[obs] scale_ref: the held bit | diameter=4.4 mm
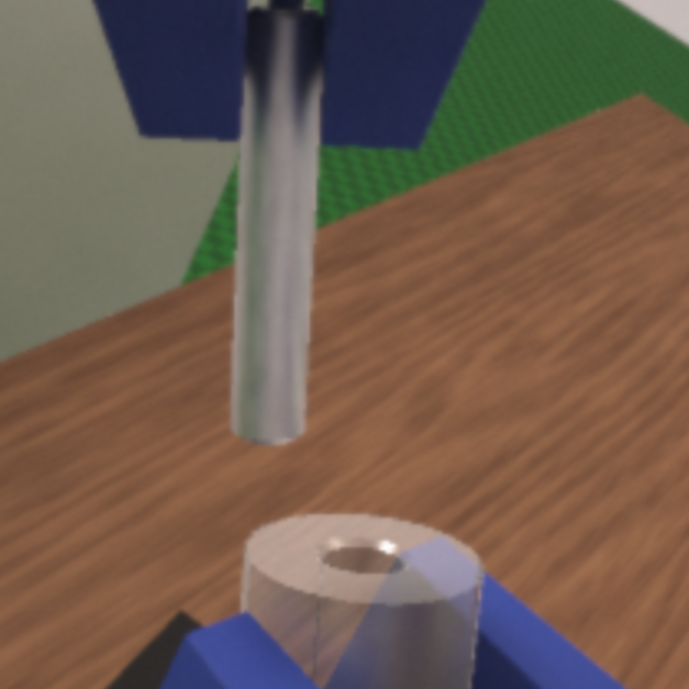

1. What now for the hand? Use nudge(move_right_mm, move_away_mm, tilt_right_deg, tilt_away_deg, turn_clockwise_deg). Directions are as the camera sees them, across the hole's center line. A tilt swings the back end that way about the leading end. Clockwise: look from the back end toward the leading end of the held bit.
nudge(6.6, 6.5, 2, 4, 0)
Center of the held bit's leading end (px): [267, 434]
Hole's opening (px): [364, 555]
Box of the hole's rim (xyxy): [323, 540, 405, 571]
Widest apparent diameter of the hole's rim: 82 px
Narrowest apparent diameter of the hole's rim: 30 px
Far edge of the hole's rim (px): [364, 540]
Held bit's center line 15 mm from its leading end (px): [277, 183]
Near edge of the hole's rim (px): [364, 570]
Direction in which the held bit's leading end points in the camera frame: [-0.05, 0.97, 0.24]
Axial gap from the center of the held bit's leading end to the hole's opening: 9.5 mm
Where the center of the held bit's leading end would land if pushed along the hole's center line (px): [255, 585]
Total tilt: 4.0 degrees
